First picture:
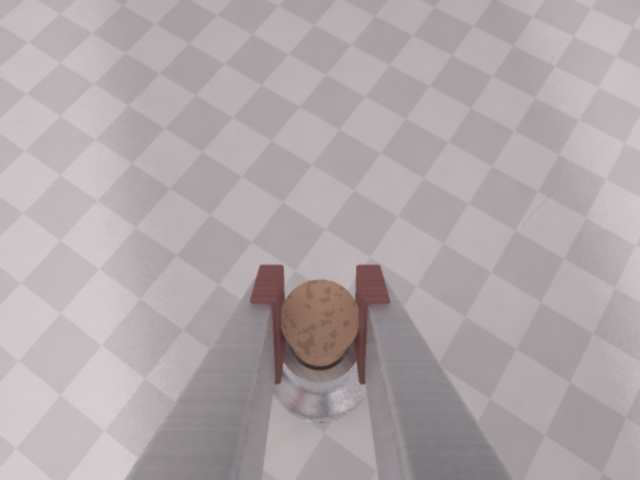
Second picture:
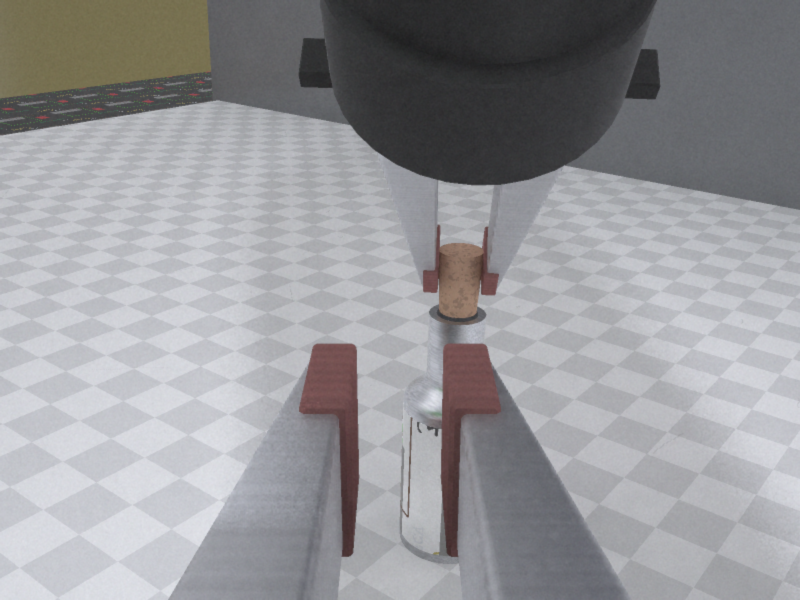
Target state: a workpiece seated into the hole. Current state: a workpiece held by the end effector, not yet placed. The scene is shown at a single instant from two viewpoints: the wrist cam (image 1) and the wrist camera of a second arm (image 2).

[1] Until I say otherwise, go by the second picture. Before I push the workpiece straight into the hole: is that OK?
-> Yes. It's lined up and straight, so slide it straight in.
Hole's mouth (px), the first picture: (319, 338)
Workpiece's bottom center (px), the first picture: (319, 337)
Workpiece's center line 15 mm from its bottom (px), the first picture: (319, 325)
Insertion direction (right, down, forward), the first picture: [0.00, 0.36, 0.93]
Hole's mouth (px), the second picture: (457, 313)
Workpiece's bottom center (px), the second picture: (457, 310)
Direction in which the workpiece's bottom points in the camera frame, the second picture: [-0.03, 0.92, 0.39]
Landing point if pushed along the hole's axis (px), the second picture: (457, 313)
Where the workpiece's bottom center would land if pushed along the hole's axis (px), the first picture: (319, 338)
